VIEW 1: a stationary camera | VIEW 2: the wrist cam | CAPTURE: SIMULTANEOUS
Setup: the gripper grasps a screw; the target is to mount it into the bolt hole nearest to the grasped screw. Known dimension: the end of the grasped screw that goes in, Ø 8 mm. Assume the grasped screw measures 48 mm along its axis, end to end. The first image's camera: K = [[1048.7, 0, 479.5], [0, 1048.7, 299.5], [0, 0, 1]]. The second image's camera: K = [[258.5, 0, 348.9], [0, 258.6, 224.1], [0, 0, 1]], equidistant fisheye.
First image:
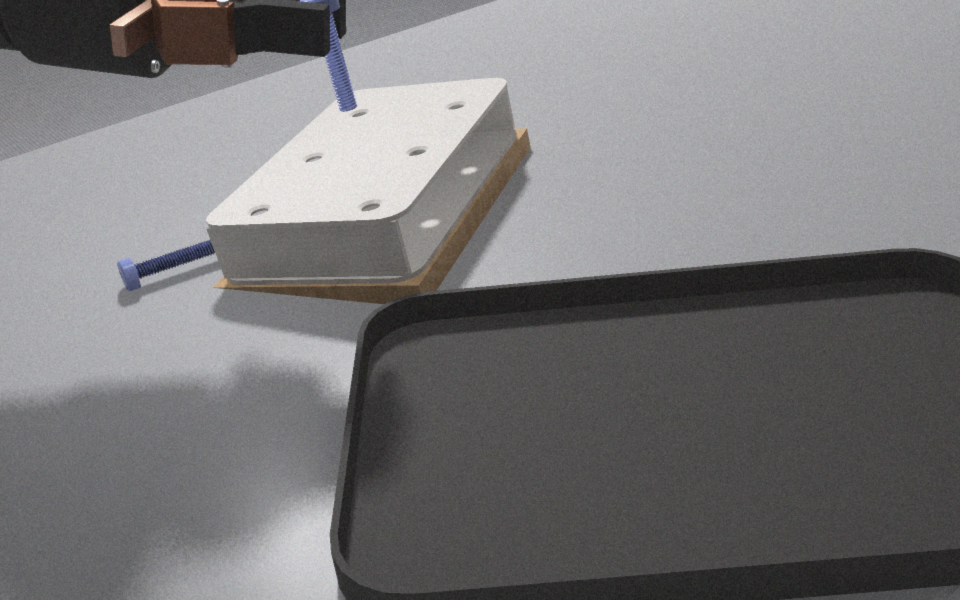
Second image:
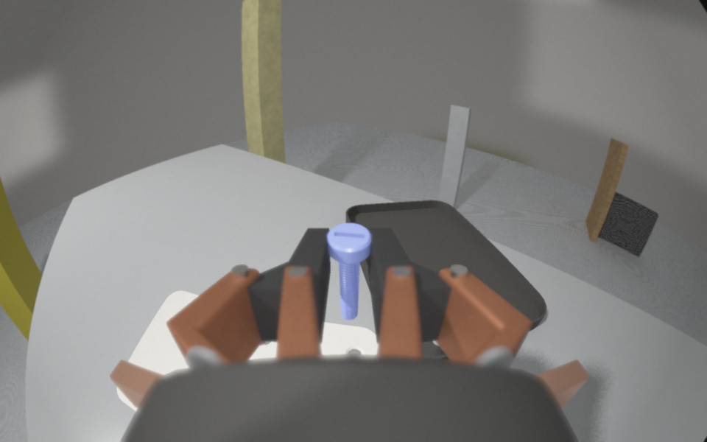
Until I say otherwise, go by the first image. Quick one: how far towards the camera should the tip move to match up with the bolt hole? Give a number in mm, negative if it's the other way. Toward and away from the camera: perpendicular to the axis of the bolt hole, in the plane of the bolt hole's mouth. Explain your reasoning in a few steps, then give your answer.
The first image: tip at (348, 108), bolt hole at (370, 205)
The second image: tip at (349, 313), bolt hole at (354, 353)
Let g be the gap along the axis, d the offset away from the first image's camera, and s the offset to the right in the first image
s ≈ 2.3 mm
In the first image it looks 41.2 mm out along the axis: 0.92 g + 0.39 d = 41.2
In the second image it looks -3.3 mm across the axis (right is positive): -0.91 d - 0.41 s = -3.3
Solving: g = 43.7 mm, d = 2.6 mm
=> 2.6
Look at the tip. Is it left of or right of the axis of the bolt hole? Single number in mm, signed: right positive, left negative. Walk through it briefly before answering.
Tip at (348, 108), bolt hole at (370, 205)
Gap along the axis ≈ 43.6 mm
Pushed straight in, it lands at (374, 201)
Its miss has a component of 5.2 px right
Scale that way ≈ 2.29 px/mm
Offset = 5.2 / 2.29 = 2.3 mm
=> 2.3
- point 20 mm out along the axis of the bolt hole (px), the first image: (358, 163)
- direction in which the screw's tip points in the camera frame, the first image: [0.20, 0.85, 0.49]
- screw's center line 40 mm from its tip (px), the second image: (349, 251)
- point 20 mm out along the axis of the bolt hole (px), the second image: (355, 338)
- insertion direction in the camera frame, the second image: [0.00, 0.80, 0.60]
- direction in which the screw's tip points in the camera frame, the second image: [0.00, 0.80, 0.60]
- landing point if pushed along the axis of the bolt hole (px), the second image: (349, 352)
